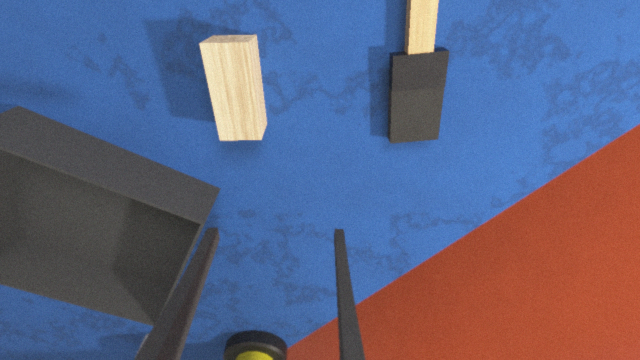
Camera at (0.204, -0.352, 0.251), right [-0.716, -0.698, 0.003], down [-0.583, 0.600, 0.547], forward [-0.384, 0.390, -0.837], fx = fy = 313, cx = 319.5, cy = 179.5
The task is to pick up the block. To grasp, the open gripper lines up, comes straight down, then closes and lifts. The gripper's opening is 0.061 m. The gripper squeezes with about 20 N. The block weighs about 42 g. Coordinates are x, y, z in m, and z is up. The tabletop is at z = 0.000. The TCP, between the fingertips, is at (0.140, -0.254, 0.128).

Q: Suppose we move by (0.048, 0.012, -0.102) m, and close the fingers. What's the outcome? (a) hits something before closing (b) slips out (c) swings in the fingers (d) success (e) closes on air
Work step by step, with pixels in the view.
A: Open fingertips: (192, 115) and (273, 116)
Their height above the table: 0.026 m
Way in: clear.
The fingers overlap it by 0.005 m from their tips.
Width at the pads: 0.031 m
Once gripped, the pads press on it head-on.
Weight: about 42 g
Center of mass: (237, 88), 0.018 m horizontally from the middle of where it's gripped
The pads can hold that.
Answer: d

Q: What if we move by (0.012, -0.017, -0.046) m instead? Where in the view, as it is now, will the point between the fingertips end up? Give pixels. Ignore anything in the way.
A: (287, 157)

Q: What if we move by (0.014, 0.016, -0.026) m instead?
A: (246, 205)

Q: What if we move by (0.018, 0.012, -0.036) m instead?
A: (248, 188)

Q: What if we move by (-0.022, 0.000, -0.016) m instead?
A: (308, 234)
